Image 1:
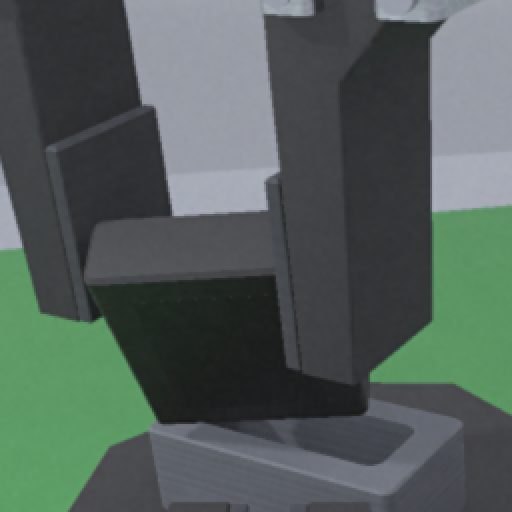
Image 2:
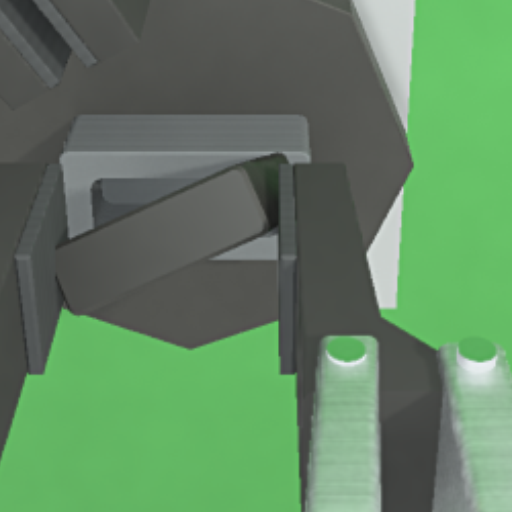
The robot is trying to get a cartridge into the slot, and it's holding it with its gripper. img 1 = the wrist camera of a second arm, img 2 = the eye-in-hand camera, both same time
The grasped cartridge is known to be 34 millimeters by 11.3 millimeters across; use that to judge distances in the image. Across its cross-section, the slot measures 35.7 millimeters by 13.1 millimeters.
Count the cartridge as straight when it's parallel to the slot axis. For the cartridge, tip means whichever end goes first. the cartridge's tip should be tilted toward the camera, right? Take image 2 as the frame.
yes
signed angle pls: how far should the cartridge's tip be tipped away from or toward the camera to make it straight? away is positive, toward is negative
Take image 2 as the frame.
-25°
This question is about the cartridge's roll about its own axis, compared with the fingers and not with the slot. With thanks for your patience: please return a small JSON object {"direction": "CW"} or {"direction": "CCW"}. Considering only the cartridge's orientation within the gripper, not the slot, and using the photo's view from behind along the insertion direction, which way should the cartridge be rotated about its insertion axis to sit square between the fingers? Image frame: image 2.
{"direction": "CW"}
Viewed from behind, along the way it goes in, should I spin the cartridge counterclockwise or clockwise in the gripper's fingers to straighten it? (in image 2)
clockwise
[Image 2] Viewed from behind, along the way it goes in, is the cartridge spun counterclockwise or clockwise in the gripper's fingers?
counterclockwise
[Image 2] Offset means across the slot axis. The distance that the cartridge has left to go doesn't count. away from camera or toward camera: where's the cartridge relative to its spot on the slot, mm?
toward camera, 2.7 mm
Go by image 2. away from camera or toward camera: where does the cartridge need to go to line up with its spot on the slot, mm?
away from camera, 2.7 mm
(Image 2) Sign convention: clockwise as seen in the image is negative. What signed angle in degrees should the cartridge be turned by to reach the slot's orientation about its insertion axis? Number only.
-27
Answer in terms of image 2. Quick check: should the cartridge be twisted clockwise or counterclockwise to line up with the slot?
clockwise
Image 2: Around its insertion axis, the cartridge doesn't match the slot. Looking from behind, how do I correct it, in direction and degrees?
Clockwise by 27°
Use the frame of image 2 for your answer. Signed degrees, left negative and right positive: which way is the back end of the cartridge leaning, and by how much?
-14°
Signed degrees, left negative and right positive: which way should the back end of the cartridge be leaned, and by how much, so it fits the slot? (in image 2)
+14°
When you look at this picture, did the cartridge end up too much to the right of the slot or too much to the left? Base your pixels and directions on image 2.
right
